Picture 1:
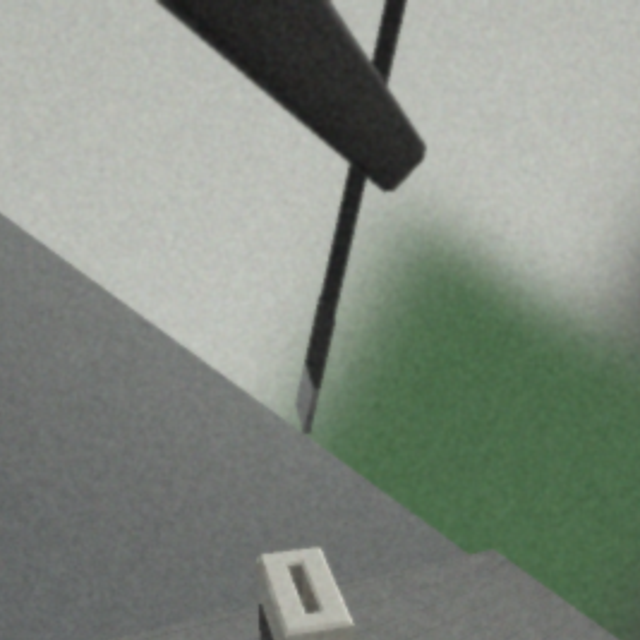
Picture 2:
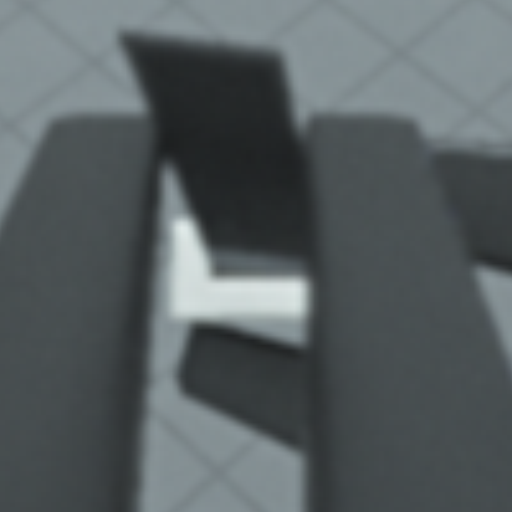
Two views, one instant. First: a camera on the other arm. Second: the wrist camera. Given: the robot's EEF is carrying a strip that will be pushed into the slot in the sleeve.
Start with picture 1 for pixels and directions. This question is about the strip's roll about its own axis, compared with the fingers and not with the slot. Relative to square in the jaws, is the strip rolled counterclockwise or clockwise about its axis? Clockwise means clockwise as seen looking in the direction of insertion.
clockwise

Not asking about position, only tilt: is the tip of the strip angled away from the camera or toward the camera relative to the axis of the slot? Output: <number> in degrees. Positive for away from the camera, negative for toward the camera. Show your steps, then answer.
If it were straight, the strip would be seen about 63° from end-on
It's seen about 71° from end-on
Its back end leans 71 - 63 = 8° away from the camera, so its tip points toward the camera
Answer: -8

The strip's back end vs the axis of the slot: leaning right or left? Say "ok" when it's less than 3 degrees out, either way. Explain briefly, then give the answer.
Tip at [302, 418]
30 mm back along its center line: [384, 48]
If it were straight, that would be at [300, 37]
The difference has a component of 86.6 px right
At about 13.7 px/mm, that's 86.6 / 13.7 = 6.3 mm
Its back end leans asin(6.3 / 30) = 12° that way, so its tip points left
Answer: right

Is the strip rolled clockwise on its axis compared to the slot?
yes

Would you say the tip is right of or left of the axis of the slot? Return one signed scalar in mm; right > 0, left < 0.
0.0

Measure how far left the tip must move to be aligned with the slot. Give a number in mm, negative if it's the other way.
0.0

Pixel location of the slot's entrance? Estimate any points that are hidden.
[303, 586]

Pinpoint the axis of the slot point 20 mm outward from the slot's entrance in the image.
[302, 398]

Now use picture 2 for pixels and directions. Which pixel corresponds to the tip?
[268, 268]

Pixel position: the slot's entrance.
[269, 271]

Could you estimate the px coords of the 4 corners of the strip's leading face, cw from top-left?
[209, 256], [328, 271], [326, 281], [207, 265]

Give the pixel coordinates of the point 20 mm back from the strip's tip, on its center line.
[240, 176]

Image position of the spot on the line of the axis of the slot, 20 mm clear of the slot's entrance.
[269, 268]

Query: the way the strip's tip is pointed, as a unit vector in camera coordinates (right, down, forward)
[-0.01, 0.40, 0.91]

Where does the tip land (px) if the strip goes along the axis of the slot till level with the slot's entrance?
[268, 270]

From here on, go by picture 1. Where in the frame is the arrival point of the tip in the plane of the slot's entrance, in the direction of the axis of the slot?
[303, 585]
